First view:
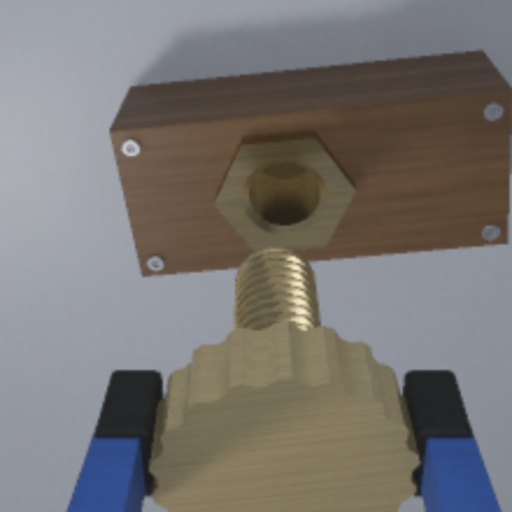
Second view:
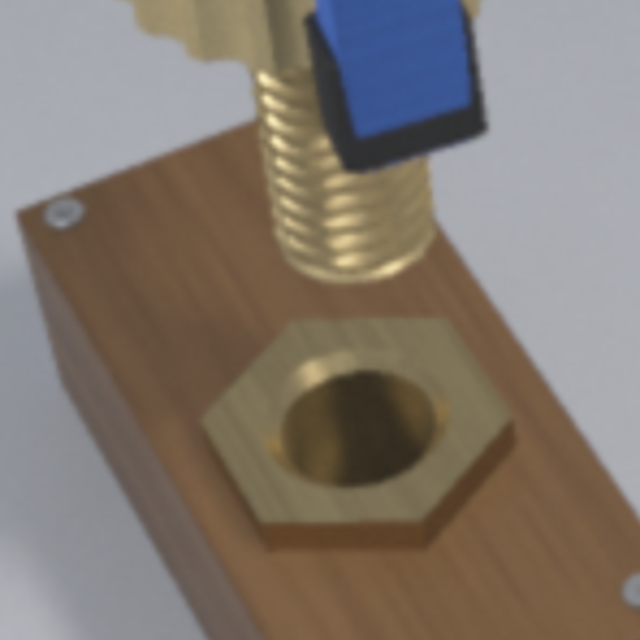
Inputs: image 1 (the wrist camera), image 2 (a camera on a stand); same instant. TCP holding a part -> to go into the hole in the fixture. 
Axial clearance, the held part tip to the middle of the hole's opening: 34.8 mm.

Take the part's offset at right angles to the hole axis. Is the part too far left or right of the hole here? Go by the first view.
left

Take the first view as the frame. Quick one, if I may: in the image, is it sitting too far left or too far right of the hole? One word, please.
left

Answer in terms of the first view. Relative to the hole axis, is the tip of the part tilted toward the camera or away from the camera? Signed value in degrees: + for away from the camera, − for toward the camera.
-2.2

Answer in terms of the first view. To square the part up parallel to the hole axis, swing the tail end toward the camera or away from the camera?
Toward

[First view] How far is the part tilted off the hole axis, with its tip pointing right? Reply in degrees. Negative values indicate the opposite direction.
-2.0

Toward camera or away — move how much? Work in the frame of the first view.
4.0 mm toward the camera.

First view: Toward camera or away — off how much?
4.0 mm away from the camera.
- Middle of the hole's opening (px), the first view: [284, 198]
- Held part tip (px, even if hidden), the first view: [274, 279]
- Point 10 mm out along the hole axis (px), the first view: [285, 215]
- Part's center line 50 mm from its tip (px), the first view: [282, 436]
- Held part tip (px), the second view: [357, 232]
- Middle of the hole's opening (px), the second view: [356, 417]
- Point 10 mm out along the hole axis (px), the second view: [346, 365]
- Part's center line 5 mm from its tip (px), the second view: [352, 202]
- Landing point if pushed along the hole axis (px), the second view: [392, 421]
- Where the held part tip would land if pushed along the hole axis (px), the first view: [275, 210]
